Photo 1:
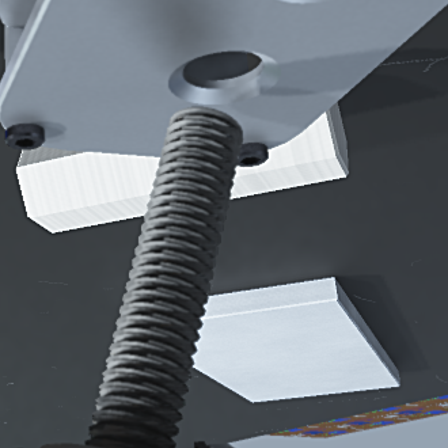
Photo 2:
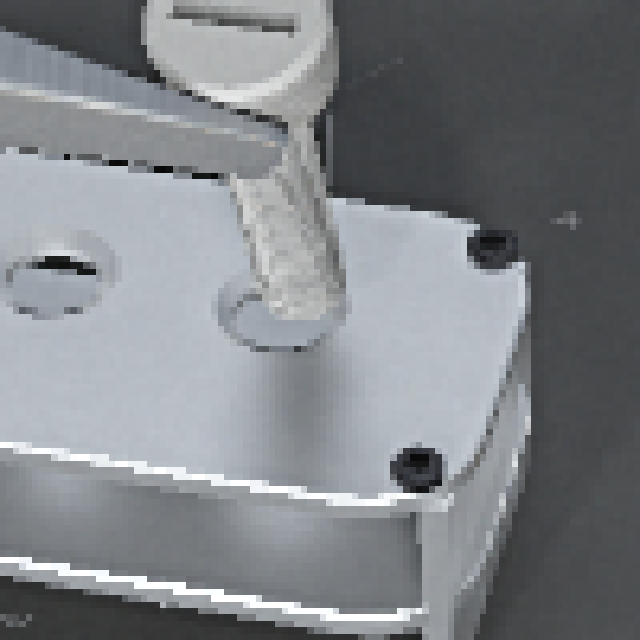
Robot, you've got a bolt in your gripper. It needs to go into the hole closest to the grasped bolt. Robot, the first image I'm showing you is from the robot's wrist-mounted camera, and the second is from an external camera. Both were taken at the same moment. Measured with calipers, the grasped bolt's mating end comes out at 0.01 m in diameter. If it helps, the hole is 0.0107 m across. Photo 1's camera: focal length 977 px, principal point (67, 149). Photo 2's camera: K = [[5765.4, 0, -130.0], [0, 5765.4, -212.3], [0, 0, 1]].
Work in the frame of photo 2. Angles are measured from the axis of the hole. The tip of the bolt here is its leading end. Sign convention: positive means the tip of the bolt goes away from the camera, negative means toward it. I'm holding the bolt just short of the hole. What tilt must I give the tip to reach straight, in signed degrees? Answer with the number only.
-18
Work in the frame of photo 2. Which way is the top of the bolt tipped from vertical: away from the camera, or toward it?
toward
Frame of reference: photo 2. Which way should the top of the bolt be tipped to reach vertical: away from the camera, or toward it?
away
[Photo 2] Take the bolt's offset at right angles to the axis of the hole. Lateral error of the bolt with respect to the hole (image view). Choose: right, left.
Right
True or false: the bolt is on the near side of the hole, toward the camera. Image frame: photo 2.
True
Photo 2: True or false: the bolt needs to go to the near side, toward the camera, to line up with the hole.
False
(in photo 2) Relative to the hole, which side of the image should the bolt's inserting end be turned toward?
Left
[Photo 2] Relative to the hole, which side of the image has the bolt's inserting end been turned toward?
Right
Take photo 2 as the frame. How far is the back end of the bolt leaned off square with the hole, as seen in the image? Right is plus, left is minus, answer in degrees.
-6°
